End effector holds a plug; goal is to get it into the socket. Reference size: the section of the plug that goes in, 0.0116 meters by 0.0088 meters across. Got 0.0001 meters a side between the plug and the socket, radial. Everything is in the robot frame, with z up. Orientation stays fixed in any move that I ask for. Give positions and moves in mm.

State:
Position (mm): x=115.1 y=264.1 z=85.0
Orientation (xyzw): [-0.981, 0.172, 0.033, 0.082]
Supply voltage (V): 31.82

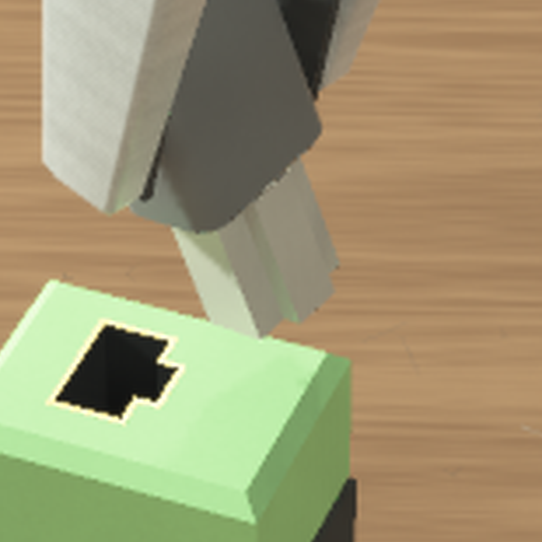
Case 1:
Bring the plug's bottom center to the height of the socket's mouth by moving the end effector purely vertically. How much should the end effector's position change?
x=0.0 y=0.0 z=-6.7
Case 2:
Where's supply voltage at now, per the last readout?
31.82 V
